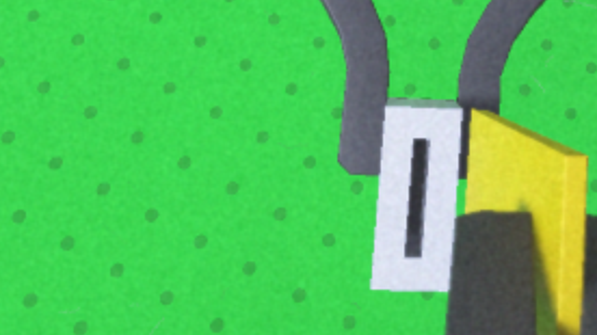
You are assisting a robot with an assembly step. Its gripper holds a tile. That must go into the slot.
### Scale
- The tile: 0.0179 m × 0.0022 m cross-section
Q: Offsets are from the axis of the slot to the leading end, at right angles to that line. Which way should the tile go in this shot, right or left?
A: It should go left.
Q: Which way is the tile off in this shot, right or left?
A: It's off to the right.
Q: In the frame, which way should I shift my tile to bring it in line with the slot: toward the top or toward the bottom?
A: bottom
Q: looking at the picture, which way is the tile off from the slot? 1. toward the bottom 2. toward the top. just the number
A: 2
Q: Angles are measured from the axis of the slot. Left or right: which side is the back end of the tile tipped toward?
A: Right
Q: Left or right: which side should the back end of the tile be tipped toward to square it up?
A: Left
